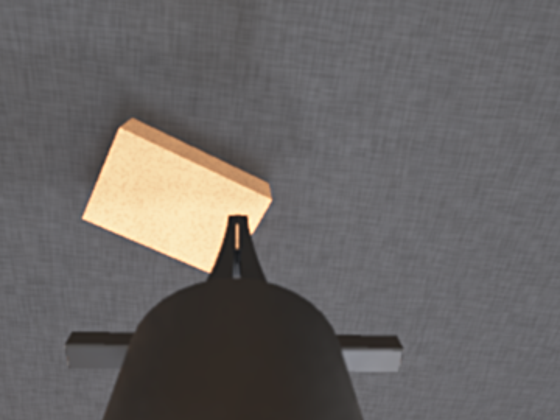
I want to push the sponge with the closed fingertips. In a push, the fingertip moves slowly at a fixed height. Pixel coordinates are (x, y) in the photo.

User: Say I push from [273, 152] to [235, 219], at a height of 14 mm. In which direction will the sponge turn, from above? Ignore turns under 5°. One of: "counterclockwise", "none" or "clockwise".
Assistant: clockwise
